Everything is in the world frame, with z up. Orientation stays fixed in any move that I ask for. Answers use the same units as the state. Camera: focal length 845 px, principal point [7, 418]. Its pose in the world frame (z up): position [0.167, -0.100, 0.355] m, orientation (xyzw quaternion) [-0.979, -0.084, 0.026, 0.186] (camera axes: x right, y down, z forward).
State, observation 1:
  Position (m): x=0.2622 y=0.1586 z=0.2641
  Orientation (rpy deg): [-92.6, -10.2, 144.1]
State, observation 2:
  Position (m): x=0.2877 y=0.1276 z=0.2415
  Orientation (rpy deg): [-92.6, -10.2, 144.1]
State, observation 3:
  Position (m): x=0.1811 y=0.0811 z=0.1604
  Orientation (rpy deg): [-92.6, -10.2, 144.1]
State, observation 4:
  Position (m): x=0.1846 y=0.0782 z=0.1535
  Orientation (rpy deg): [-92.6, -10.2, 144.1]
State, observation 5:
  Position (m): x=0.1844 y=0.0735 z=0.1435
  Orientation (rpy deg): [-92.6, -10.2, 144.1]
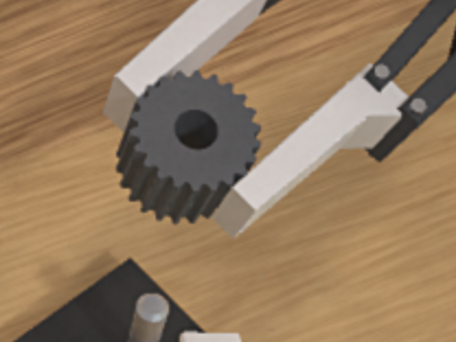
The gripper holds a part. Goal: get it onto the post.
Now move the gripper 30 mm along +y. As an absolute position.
x=0.1844 y=0.1035 z=0.1435

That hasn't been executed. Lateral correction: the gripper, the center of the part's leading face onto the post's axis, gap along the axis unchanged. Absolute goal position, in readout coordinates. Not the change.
x=0.1879 y=0.0613 z=0.1435

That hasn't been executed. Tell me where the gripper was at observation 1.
x=0.2622 y=0.1586 z=0.2641
